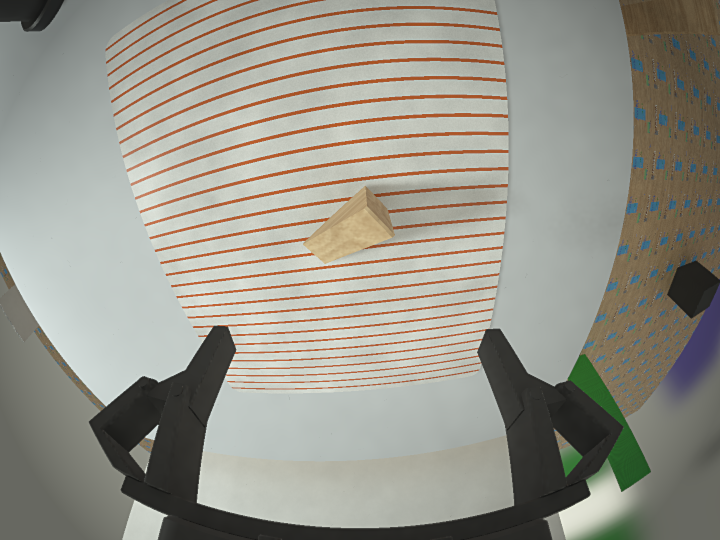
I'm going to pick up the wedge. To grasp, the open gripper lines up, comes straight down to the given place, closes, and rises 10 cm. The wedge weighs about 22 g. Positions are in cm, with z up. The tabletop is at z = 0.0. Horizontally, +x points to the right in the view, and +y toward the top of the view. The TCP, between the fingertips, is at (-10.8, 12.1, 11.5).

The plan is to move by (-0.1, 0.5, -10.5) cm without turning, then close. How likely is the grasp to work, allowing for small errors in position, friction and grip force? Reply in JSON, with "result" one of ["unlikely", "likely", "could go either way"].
{"result": "likely"}
